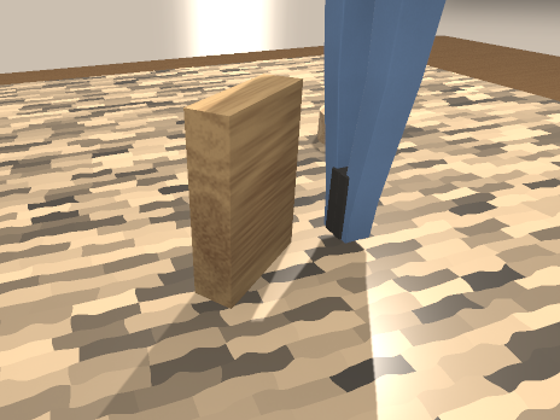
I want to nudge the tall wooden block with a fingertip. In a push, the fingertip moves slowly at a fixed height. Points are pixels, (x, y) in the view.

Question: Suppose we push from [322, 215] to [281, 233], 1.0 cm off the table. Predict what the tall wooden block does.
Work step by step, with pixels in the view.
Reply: In the view, it goes mostly left.
The center of mass is at [247, 188]. Projected to the push's height, it's at [247, 248].
The push's line passes through the center of mass.
Pushing left, through the center of mass, slides it with almost no turn.
Answer: It slides along with almost no turn.
